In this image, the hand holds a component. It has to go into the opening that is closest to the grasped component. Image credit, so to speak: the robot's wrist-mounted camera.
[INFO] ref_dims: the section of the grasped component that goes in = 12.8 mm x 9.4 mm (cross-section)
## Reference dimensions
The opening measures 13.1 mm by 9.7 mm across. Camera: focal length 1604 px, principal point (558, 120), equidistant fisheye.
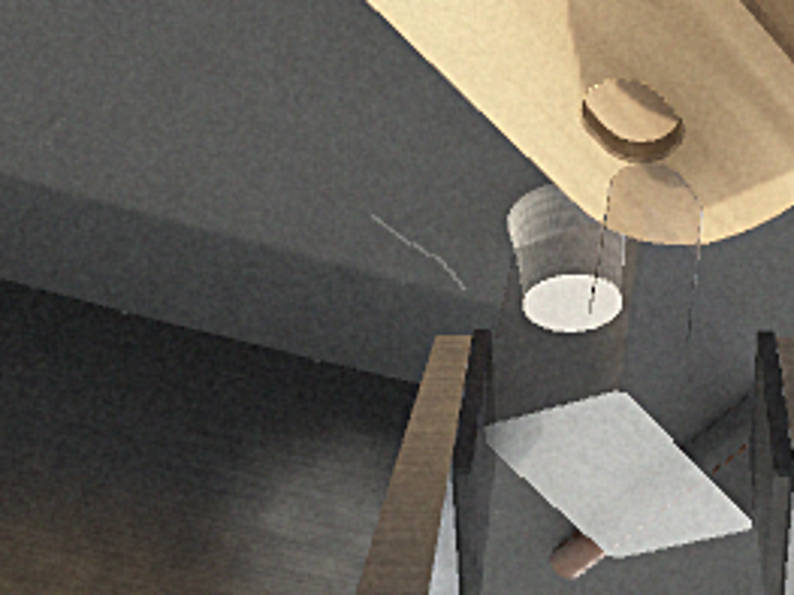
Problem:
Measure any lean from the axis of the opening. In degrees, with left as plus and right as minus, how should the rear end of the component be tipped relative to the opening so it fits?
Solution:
-4.5°

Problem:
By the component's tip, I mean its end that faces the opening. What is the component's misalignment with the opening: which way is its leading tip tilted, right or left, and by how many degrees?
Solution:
Right, 4.5 degrees

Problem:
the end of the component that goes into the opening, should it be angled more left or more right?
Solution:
left

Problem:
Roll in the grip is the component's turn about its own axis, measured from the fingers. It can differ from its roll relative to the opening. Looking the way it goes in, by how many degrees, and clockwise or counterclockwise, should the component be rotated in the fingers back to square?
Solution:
It should be rotated 32.0° clockwise back to square.

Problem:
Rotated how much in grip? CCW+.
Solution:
+32.0°

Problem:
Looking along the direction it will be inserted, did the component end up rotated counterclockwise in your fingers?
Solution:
Yes

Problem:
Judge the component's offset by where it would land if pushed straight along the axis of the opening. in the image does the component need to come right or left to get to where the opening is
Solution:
left

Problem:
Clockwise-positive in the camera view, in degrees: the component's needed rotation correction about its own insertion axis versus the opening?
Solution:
-5.0°

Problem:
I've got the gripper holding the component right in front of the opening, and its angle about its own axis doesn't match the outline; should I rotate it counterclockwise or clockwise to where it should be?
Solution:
Rotate it 5.0° counterclockwise.

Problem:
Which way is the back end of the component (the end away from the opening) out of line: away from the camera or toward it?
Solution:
Away from the camera

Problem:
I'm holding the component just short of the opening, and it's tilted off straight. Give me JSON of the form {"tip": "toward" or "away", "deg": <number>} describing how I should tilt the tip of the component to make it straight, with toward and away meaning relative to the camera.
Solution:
{"tip": "away", "deg": 3.4}

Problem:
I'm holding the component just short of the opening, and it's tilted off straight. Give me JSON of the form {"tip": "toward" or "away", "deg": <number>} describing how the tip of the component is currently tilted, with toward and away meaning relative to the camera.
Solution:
{"tip": "toward", "deg": 3.4}

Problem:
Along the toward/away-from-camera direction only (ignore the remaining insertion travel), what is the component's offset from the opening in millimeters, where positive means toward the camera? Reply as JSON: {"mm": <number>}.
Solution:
{"mm": -7.0}
